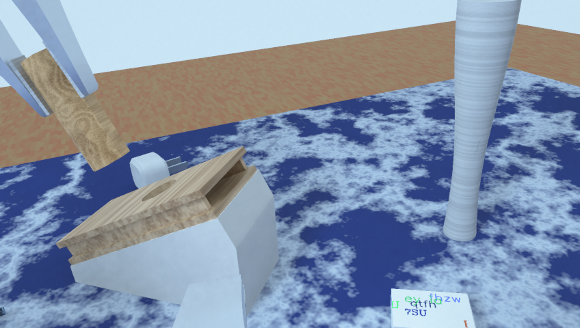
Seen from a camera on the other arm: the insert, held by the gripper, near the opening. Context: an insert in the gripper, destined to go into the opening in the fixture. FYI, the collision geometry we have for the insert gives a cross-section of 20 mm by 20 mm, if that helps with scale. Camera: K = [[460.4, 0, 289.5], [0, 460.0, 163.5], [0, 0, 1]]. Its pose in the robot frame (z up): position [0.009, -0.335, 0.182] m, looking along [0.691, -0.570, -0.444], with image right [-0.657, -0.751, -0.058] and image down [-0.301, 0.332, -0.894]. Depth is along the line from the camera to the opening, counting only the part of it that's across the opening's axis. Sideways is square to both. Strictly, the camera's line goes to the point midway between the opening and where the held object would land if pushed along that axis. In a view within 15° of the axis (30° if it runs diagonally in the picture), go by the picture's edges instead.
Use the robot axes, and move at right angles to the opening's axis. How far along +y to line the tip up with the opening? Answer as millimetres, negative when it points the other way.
-15.0
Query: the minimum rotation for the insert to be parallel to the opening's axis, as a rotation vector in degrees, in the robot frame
[0, 0, 0]
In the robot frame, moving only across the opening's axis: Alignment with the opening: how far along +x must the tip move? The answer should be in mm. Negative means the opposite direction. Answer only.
9.4
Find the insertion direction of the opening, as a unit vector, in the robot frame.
[-0.37, -0.22, -0.90]
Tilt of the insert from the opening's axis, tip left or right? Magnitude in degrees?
0 degrees
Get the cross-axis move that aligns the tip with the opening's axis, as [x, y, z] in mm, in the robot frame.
[9.4, -15.0, -0.3]
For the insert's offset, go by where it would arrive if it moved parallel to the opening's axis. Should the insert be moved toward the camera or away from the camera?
away from the camera
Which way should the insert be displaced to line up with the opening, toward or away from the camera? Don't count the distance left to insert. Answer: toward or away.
away
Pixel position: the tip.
(111,160)
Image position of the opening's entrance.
(158,190)
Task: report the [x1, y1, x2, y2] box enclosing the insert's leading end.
[93, 150, 129, 171]
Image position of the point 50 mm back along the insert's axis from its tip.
(54,75)
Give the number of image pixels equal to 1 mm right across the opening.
1.8
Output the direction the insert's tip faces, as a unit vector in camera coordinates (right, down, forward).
[0.46, 0.85, 0.27]
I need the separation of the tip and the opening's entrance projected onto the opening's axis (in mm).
28.5 mm
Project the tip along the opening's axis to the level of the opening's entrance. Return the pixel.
(141,205)
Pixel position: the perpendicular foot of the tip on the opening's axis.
(131,147)
